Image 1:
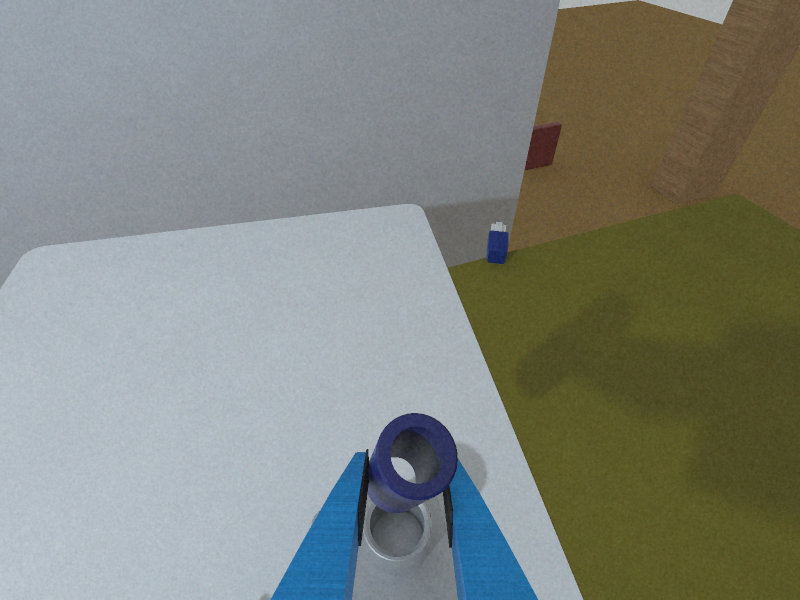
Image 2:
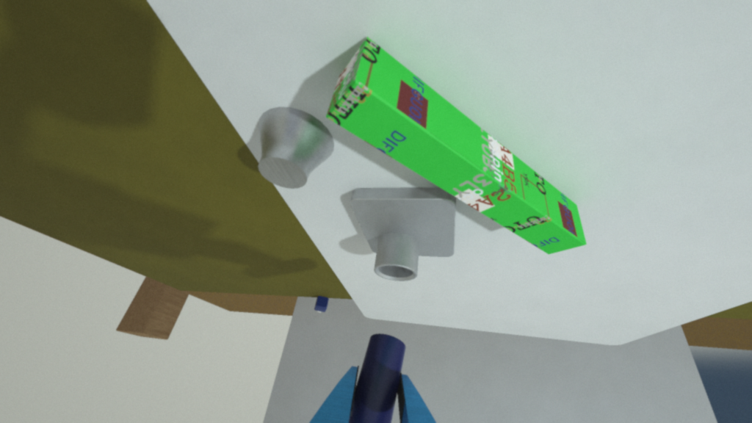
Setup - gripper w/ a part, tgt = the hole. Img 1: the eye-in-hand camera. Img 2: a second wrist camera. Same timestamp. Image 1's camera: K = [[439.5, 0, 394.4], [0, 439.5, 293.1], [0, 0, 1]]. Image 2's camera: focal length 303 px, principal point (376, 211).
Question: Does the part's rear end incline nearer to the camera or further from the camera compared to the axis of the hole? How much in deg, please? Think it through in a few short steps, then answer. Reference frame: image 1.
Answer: Leading end at (395, 478)
30 mm back along its center line: (408, 464)
If it were straight, that would be at (394, 436)
The difference has a component of 25.7 px nearer to the camera
At about 3.24 px/mm, that's 25.7 / 3.24 = 7.9 mm
Its rear end leans asin(7.9 / 30) = 15° that way, so its leading end points further from the camera
So: nearer, 15 degrees

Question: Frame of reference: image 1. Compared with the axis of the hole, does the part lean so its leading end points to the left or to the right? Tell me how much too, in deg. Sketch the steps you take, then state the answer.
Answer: Leading end at (395, 478)
30 mm back along its center line: (408, 464)
If it were straight, that would be at (394, 436)
The difference has a component of 13.0 px to the right
At about 3.39 px/mm, that's 13.0 / 3.39 = 3.8 mm
Its rear end leans asin(3.8 / 30) = 7° that way, so its leading end points to the left
So: left, 7 degrees
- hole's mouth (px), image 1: (397, 521)
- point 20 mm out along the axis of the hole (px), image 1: (396, 503)
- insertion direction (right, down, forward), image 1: [0.02, 0.71, 0.70]
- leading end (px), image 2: (387, 343)
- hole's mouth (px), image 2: (395, 273)
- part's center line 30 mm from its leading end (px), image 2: (374, 399)
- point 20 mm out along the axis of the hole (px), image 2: (392, 303)
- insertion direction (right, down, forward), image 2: [0.14, -0.84, 0.52]
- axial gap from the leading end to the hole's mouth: 43.4 mm
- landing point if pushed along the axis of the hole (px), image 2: (395, 273)
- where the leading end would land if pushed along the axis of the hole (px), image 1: (397, 521)

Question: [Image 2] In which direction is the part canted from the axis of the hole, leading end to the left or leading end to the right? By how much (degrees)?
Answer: right, 7 degrees

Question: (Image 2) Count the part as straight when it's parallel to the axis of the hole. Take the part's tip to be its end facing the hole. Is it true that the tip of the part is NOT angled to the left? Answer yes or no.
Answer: yes
